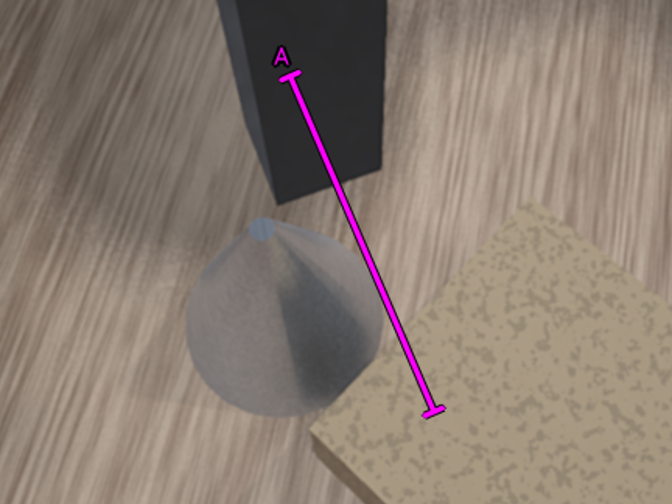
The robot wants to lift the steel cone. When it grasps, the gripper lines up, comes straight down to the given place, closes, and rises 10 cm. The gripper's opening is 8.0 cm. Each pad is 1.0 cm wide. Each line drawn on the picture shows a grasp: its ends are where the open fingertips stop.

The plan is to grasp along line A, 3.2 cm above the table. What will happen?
The fingers miss it, and close on air.
